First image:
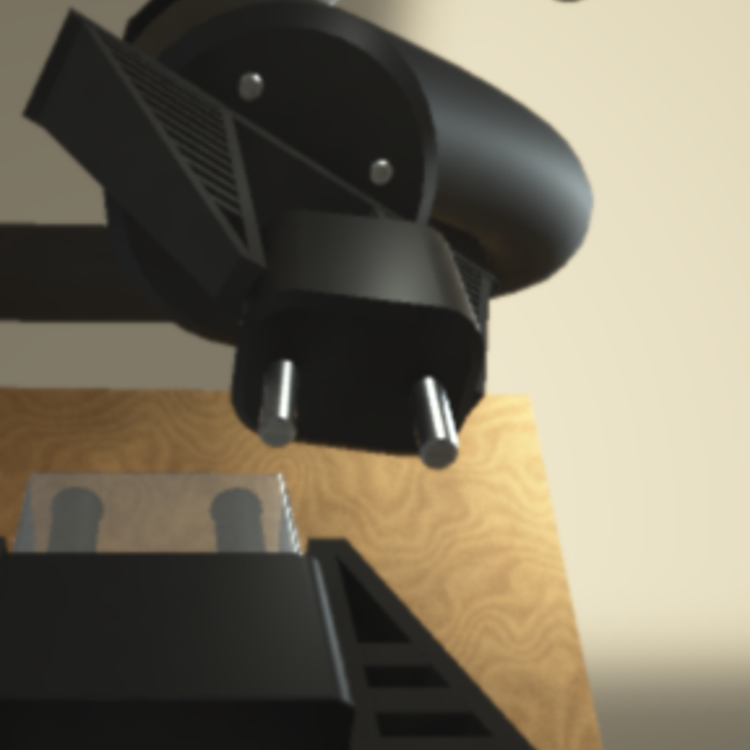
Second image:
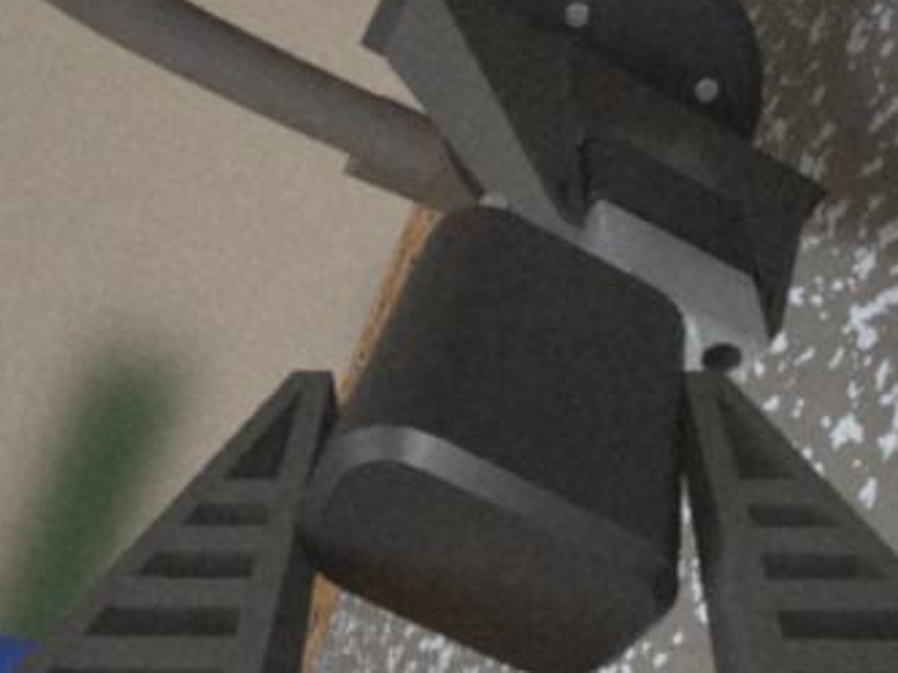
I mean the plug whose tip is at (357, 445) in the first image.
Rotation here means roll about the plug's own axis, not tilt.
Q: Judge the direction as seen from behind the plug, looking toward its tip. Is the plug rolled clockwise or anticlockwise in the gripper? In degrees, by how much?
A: clockwise, 27°

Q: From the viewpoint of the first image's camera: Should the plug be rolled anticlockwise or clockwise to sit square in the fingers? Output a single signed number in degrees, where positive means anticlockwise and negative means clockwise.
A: -27

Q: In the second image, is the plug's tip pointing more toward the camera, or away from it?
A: away

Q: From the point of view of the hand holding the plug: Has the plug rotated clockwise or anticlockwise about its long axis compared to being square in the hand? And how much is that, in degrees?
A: clockwise, 27°

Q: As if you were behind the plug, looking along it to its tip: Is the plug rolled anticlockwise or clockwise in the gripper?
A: clockwise

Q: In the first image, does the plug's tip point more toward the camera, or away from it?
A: toward
